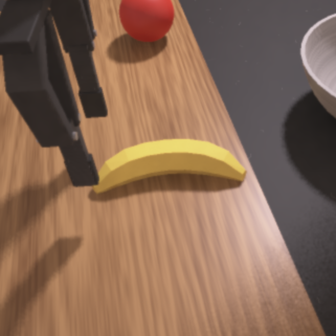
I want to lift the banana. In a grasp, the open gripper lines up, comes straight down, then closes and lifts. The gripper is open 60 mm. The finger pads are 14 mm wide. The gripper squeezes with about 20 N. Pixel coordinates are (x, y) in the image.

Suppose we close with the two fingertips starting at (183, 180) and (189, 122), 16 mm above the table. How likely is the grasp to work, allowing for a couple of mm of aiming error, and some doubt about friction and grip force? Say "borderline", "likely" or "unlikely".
borderline
